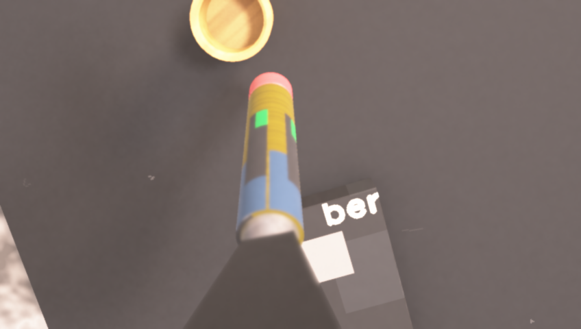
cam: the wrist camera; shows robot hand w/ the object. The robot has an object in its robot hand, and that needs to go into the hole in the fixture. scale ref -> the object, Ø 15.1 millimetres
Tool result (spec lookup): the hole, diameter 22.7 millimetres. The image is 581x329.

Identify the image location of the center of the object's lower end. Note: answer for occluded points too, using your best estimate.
(270, 91)
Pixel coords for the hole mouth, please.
(231, 19)
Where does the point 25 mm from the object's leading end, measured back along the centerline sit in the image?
(270, 124)
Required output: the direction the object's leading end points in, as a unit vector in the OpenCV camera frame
[-0.03, -0.54, 0.84]
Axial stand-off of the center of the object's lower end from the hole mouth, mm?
Can't tell exactly when looking along the axis: probably 0 to 16 mm. A look from the side would help.
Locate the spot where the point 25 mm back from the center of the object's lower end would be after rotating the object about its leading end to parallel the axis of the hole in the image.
(269, 104)
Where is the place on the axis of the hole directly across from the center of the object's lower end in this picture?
(230, 19)
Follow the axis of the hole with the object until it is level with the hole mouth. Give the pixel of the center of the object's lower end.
(270, 90)
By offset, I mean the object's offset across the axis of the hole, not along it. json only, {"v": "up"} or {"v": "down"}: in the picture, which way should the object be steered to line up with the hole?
{"v": "up"}
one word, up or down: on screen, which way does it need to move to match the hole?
up
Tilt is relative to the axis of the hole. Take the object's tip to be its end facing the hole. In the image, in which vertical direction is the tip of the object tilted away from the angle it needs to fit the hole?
Up
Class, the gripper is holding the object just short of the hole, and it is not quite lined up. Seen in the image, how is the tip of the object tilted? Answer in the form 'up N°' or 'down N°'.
up 15°
